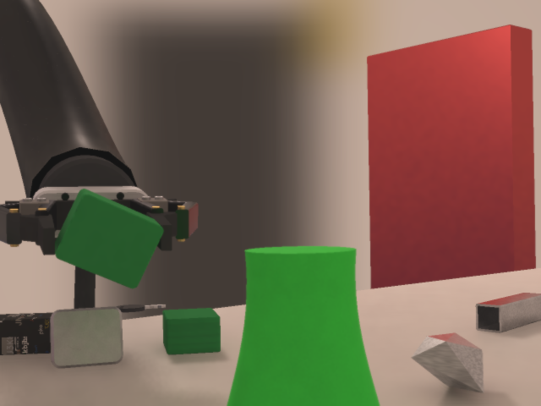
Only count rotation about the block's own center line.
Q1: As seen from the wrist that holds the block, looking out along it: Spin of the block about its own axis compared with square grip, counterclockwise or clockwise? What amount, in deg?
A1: 25 degrees counterclockwise
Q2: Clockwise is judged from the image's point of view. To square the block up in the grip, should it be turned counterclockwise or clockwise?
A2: Counterclockwise
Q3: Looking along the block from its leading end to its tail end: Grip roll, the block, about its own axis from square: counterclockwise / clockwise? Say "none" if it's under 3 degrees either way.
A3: Clockwise
